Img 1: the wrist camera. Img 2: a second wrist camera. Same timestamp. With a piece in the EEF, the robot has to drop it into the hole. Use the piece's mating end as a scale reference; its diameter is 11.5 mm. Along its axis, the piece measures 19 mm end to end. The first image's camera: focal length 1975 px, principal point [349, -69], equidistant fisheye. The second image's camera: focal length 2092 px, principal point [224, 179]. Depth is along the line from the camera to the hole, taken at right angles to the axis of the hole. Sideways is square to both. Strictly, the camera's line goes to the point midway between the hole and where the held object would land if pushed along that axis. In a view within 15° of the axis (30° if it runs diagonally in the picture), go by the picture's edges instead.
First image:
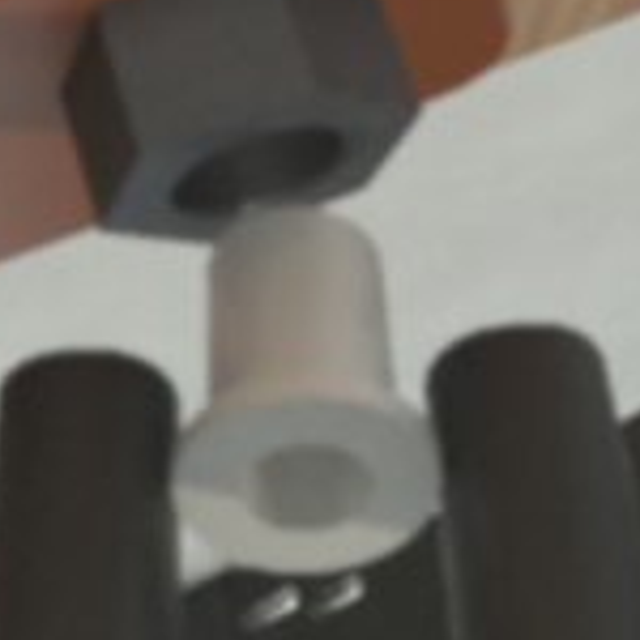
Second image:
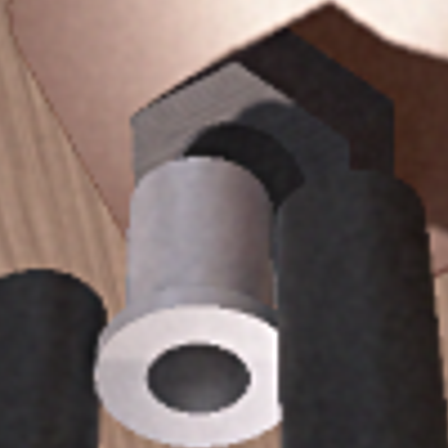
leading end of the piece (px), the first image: [294, 274]
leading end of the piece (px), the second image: [200, 210]
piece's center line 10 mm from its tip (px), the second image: [199, 297]
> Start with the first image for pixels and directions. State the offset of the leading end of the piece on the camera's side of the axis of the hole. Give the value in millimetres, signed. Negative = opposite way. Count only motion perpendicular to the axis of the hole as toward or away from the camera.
-1.0
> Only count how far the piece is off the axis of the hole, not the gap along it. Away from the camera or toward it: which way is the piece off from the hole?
away
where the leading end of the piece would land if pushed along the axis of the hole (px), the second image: [235, 181]
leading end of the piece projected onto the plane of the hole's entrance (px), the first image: [261, 178]
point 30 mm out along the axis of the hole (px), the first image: [411, 603]
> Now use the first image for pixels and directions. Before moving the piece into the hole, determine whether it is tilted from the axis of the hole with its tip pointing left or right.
right
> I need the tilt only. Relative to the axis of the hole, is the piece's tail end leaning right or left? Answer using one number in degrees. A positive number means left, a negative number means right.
+10.4
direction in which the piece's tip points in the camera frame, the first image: [-0.06, -0.54, 0.84]
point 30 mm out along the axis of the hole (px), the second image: [70, 330]
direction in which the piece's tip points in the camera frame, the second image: [0.00, -0.67, 0.74]
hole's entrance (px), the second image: [239, 192]
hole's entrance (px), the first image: [261, 173]
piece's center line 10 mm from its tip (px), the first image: [300, 384]
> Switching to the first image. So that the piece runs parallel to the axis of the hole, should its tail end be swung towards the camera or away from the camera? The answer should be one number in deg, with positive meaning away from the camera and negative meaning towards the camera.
+30.0
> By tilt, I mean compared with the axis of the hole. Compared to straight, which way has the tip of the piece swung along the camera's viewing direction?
Away from the camera
